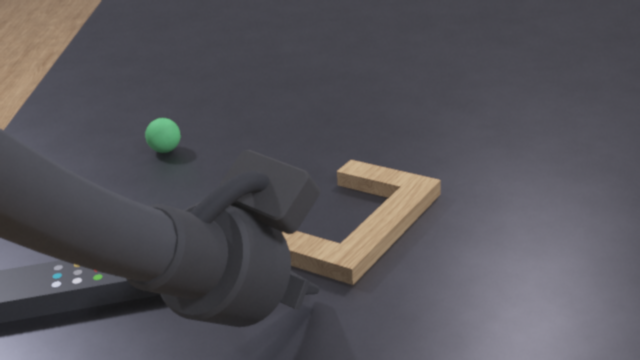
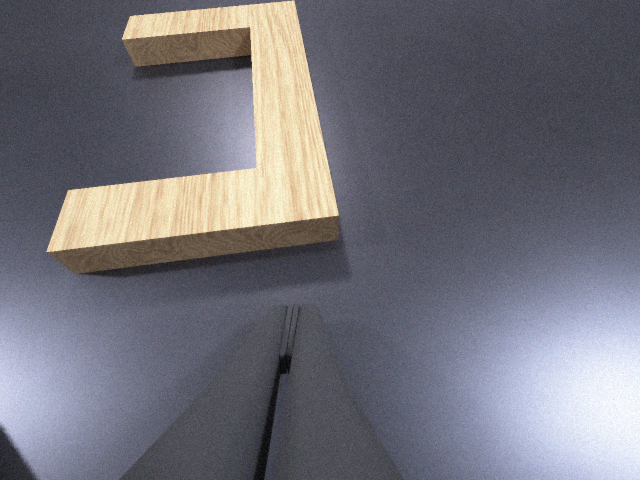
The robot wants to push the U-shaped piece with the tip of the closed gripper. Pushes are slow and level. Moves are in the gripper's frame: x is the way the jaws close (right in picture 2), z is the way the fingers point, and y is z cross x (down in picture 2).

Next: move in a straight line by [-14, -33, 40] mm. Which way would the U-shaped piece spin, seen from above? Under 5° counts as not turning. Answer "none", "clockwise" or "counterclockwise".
none

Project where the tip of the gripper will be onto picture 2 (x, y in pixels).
[261, 184]

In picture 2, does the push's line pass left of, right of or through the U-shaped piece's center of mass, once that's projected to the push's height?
Through it
